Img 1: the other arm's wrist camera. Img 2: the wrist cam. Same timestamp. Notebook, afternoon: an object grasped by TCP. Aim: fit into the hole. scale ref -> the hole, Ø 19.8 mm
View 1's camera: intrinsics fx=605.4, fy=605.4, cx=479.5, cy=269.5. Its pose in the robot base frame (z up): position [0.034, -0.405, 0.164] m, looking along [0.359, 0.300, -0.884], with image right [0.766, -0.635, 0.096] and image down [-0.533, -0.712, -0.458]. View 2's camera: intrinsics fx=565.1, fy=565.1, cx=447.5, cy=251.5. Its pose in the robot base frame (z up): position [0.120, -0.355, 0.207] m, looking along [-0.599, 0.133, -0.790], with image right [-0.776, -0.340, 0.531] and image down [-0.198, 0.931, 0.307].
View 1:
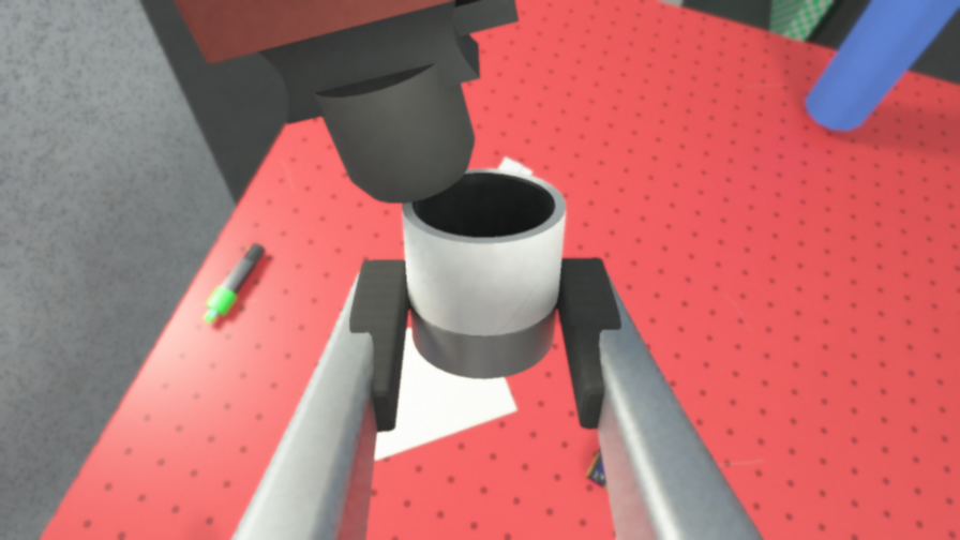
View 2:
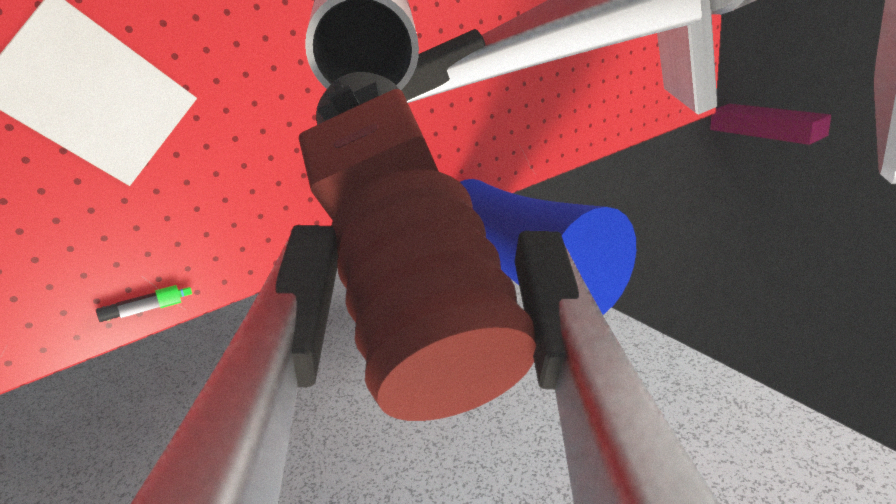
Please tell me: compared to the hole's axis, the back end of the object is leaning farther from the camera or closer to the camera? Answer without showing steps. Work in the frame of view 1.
Closer

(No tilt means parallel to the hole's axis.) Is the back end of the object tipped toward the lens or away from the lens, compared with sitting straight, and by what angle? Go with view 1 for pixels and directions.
Toward the lens, 6°

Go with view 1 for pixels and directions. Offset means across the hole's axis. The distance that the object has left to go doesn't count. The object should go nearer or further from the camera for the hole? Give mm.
Nearer, 6.1 mm.

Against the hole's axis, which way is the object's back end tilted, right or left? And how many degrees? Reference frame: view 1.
Left, 14 degrees

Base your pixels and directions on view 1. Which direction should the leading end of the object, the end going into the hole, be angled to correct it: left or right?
left

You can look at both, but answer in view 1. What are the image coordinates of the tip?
(417, 171)

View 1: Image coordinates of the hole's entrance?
(483, 202)

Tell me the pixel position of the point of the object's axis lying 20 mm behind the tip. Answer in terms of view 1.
(371, 40)

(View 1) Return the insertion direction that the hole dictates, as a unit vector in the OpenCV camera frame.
[0.00, 0.84, 0.55]

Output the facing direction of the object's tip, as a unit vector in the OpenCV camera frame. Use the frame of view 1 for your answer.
[0.23, 0.74, 0.63]

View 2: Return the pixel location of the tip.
(358, 105)

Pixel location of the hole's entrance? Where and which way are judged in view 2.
(362, 50)

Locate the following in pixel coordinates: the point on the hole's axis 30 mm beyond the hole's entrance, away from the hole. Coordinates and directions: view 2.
(363, 110)

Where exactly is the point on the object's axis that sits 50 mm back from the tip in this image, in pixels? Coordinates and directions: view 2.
(422, 277)

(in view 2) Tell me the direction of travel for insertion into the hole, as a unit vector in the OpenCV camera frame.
[-0.12, -0.62, 0.78]

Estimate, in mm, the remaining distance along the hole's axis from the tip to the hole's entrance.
2.2 mm

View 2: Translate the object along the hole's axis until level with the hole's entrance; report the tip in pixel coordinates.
(358, 101)

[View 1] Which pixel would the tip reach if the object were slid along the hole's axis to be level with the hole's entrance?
(418, 185)
